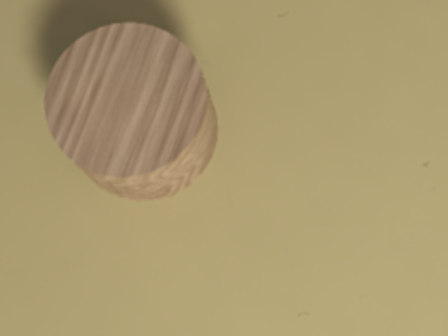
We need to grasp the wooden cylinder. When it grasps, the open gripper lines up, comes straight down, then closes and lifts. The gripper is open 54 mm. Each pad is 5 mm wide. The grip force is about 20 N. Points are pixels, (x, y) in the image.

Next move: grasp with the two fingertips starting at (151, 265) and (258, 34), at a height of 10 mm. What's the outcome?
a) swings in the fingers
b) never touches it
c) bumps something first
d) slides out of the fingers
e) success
d
